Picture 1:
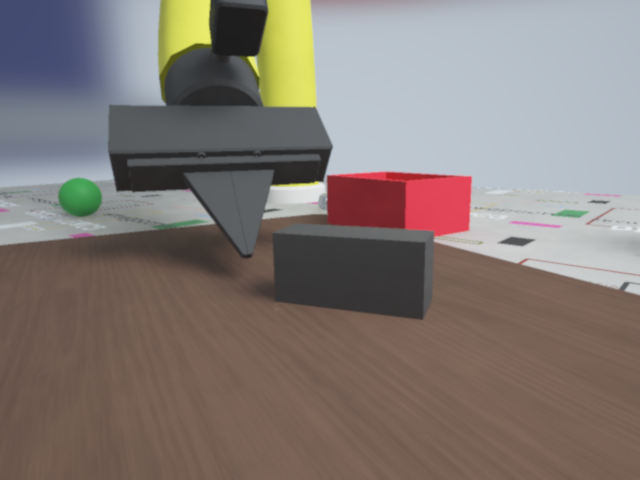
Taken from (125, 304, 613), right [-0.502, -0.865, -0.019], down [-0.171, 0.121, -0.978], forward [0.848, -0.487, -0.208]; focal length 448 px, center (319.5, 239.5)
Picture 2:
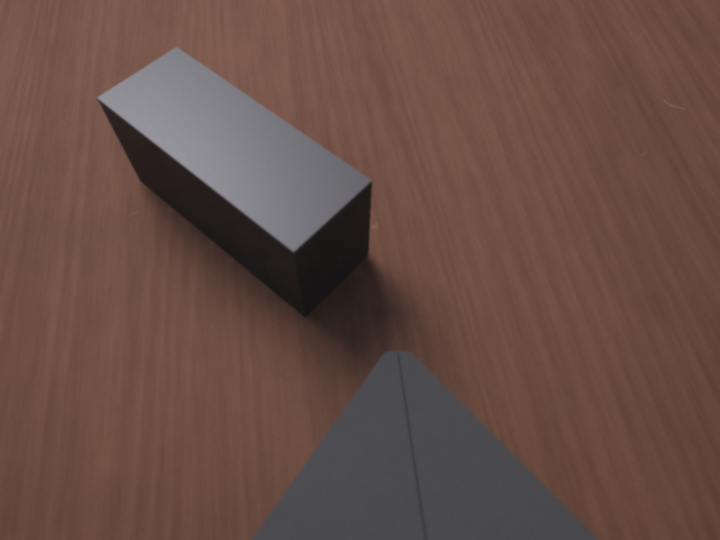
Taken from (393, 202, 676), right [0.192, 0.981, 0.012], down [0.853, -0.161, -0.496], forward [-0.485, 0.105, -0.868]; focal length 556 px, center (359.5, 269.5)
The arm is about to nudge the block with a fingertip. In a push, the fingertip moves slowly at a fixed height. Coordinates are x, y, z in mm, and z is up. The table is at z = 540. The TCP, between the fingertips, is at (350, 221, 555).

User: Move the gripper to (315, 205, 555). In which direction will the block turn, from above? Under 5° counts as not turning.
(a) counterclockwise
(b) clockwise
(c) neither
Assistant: c
